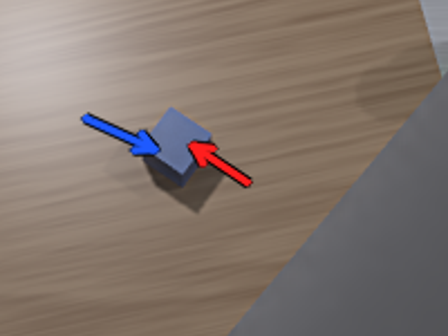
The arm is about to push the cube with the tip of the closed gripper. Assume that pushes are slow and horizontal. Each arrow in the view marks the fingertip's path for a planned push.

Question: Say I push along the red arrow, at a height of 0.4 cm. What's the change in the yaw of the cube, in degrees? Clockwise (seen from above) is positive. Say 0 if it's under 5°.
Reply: -31
